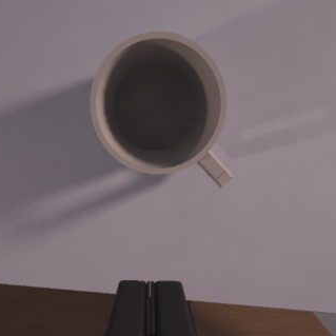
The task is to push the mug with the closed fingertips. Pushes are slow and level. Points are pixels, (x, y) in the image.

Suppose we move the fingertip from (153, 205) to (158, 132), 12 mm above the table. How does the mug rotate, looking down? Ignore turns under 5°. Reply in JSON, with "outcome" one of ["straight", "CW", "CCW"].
{"outcome": "straight"}
